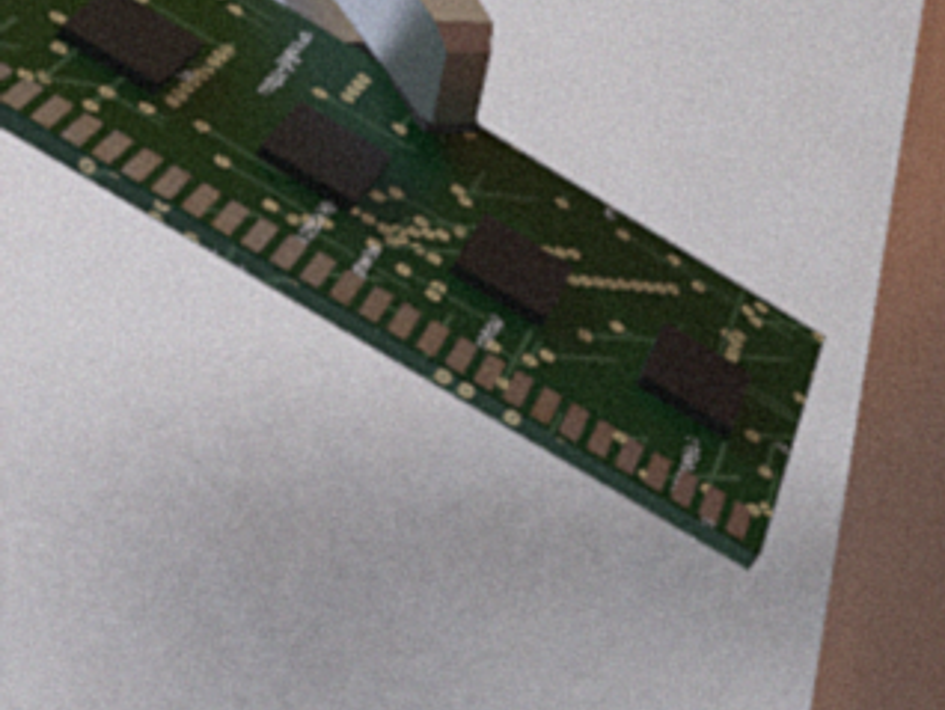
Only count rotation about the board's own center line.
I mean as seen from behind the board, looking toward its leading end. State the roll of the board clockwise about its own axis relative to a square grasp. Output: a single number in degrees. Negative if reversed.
-16
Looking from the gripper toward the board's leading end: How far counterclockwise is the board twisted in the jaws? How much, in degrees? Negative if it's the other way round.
16
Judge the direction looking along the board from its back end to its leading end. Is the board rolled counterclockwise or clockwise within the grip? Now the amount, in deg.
16 degrees counterclockwise
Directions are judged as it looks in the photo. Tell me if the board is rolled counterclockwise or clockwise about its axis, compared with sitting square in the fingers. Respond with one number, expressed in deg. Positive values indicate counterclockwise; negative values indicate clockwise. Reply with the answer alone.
-16
